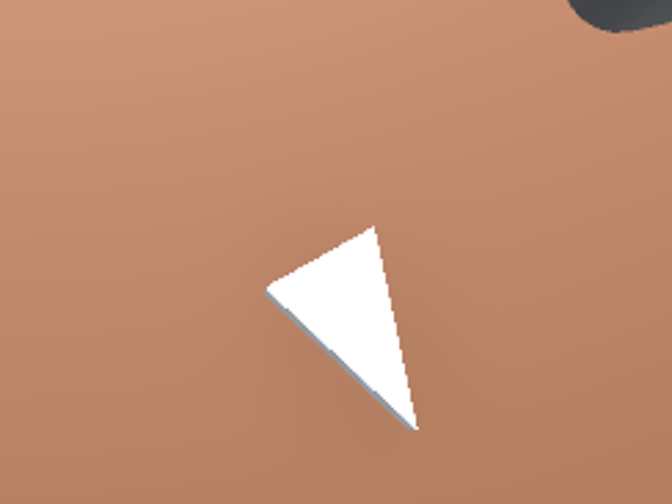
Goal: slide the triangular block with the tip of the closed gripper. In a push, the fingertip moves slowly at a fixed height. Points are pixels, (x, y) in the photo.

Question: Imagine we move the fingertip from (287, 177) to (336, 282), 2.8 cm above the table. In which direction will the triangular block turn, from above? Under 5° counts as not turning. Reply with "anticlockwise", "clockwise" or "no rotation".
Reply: no rotation
